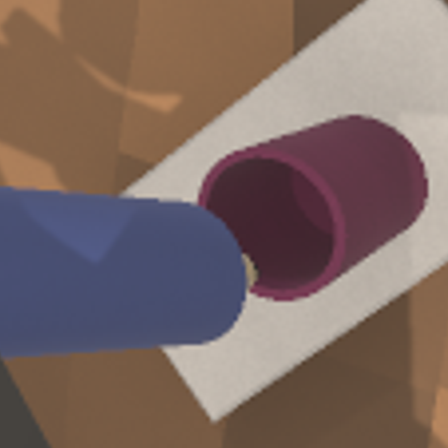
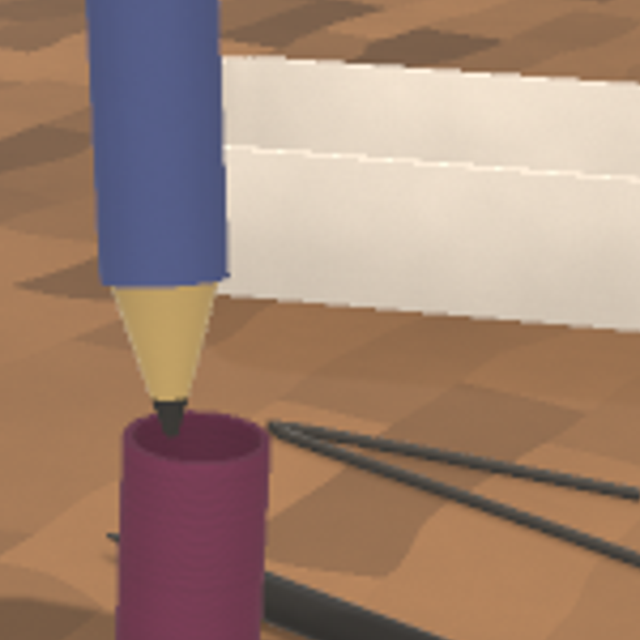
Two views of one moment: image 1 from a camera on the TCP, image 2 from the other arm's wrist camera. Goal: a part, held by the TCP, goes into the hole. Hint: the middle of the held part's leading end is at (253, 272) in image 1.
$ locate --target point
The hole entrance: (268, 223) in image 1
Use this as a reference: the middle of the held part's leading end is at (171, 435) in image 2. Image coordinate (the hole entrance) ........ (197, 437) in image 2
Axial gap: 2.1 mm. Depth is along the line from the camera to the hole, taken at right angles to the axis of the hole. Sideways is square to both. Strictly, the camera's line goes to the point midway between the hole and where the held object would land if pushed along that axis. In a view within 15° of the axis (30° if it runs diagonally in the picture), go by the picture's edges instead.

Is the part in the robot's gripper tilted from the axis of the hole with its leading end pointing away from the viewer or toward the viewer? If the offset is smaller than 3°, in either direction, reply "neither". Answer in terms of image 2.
Toward
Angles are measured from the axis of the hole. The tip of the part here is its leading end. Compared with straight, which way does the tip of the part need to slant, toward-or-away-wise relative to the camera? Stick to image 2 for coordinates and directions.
Away from the camera
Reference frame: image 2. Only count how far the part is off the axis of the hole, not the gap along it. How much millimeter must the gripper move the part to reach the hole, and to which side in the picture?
3.2 mm to the right
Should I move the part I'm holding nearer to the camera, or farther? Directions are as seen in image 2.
I should move it farther.
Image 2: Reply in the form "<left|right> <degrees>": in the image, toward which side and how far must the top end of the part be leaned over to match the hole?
right 5
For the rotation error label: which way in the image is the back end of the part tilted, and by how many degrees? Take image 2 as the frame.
Left, 5°
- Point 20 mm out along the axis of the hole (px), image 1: (219, 247)
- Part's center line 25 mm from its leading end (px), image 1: (160, 271)
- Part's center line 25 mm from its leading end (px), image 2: (162, 233)
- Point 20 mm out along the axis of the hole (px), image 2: (204, 285)
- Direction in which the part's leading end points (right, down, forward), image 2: [0.04, 0.98, 0.19]
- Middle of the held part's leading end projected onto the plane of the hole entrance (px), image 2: (170, 451)
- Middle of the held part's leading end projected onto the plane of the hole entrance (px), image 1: (258, 269)
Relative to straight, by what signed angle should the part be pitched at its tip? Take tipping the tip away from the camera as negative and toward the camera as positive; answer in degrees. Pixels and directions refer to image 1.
-2°
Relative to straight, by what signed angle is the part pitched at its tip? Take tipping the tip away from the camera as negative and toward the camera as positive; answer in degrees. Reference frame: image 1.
+2°
